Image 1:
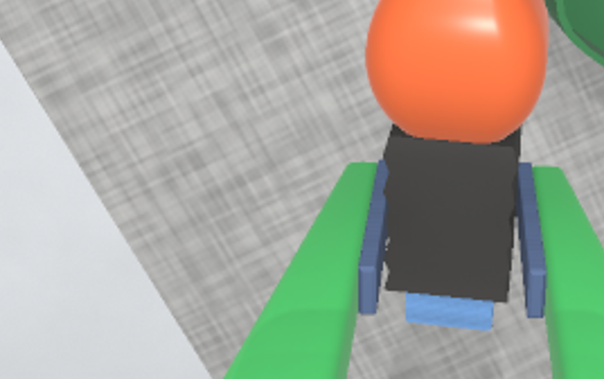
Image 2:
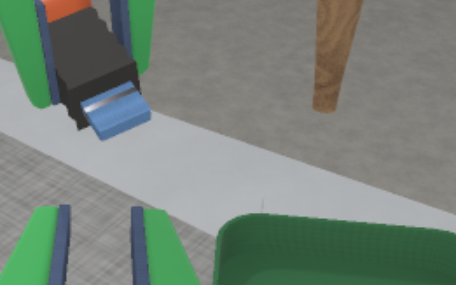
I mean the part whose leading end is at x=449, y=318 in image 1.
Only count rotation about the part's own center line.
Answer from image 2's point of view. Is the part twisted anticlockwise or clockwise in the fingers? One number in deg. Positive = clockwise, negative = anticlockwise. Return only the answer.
-6

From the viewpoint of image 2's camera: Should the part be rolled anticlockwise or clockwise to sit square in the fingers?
Clockwise

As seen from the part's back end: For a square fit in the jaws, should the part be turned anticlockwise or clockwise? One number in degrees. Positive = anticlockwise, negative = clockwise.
6

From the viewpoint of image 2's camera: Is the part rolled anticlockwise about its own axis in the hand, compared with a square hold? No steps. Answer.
Yes
